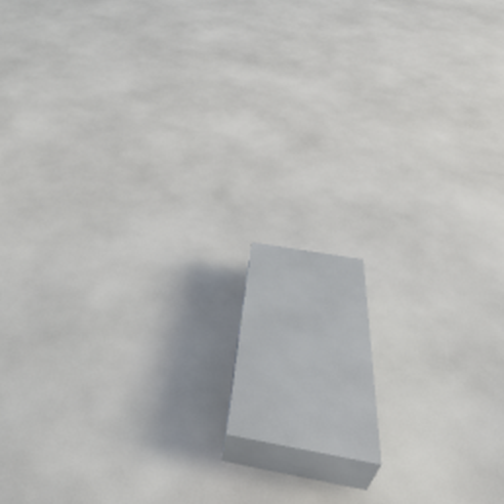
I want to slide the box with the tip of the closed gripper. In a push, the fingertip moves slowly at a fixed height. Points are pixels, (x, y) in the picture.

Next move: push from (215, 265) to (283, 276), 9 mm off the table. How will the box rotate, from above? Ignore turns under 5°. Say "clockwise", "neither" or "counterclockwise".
clockwise
